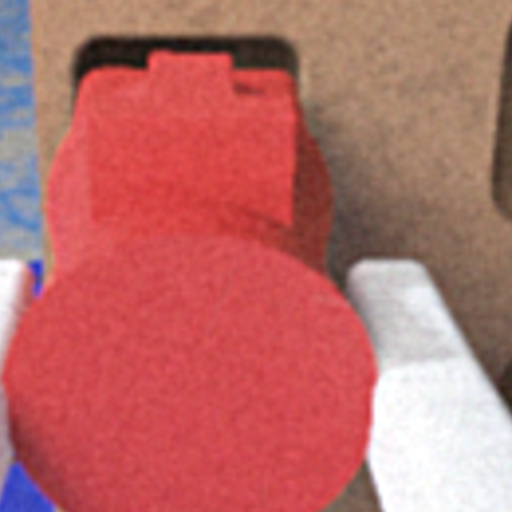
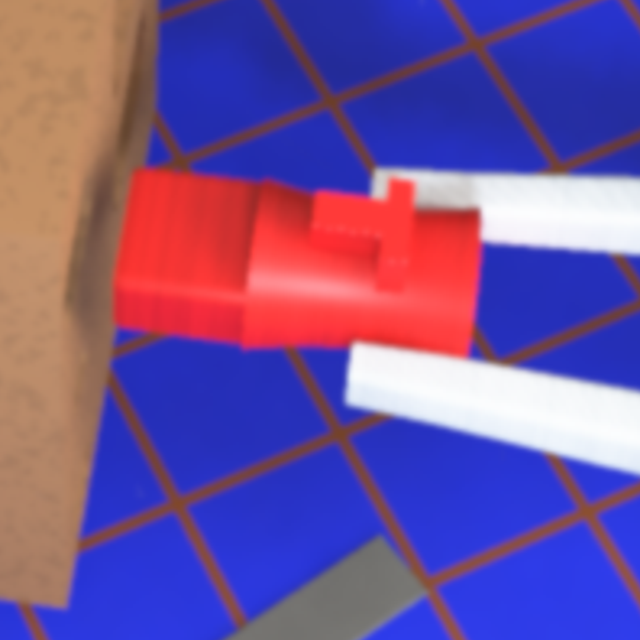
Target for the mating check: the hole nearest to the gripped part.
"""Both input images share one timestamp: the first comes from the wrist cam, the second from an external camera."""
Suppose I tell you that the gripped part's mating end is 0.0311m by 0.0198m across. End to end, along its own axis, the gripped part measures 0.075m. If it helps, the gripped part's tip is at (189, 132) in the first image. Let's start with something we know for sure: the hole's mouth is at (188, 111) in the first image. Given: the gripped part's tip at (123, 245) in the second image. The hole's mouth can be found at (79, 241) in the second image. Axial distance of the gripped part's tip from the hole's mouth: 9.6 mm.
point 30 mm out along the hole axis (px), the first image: (187, 187)
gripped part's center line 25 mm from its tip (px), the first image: (189, 199)
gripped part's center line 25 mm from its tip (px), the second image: (239, 261)
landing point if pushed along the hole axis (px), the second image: (79, 239)
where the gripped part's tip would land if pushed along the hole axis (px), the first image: (189, 110)
